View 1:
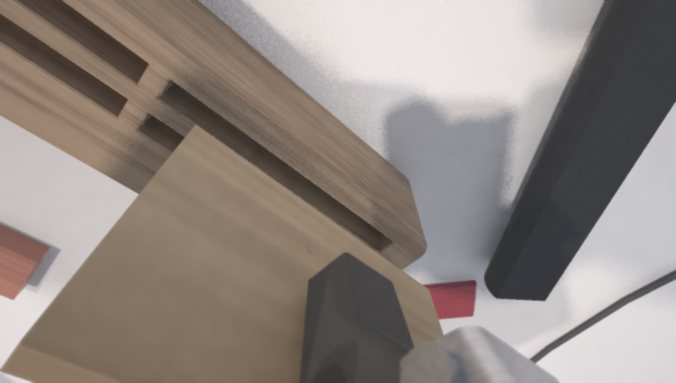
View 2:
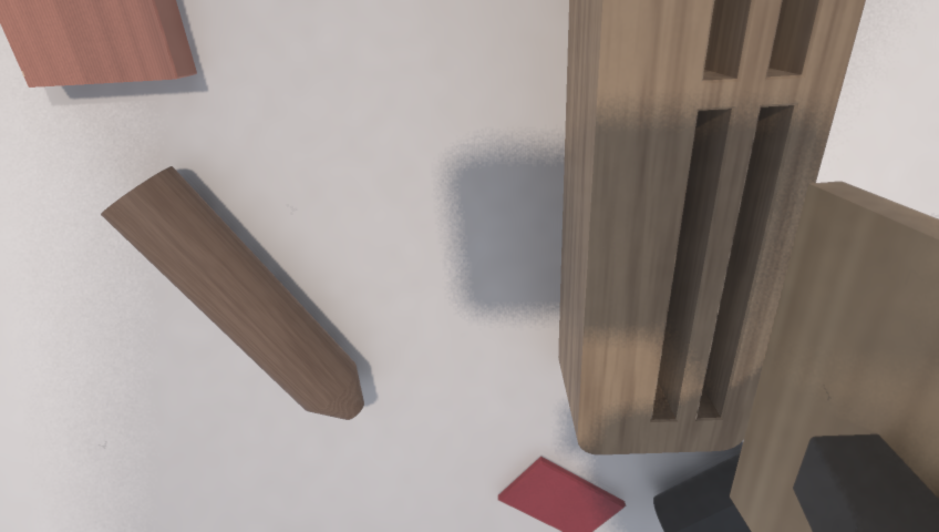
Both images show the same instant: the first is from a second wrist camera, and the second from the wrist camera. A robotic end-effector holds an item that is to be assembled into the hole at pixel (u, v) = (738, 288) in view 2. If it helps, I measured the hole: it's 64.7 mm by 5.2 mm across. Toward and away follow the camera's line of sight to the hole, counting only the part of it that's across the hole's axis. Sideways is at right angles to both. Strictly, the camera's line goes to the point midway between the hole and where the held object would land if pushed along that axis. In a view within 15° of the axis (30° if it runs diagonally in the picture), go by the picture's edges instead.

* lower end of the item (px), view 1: (323, 226)
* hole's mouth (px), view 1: (291, 180)
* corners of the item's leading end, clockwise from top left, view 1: (196, 123), (428, 288), (414, 299), (182, 142)
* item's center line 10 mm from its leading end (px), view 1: (323, 258)
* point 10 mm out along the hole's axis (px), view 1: (287, 206)
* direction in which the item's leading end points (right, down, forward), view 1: [-0.04, -0.53, 0.84]
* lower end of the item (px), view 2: (775, 364)
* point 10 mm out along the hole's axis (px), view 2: (766, 318)
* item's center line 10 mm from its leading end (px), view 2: (815, 404)
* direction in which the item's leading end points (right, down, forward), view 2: [-0.07, -0.45, 0.89]
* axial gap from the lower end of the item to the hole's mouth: 12 mm
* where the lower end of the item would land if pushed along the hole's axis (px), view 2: (742, 325)
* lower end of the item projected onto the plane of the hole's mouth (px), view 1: (325, 193)
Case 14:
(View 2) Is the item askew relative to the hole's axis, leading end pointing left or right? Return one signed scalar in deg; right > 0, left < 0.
-4
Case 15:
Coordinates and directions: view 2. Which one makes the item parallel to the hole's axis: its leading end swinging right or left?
right
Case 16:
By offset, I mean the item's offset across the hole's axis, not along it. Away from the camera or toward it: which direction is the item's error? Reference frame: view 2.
Away from the camera.
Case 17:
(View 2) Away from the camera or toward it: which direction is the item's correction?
Toward the camera.
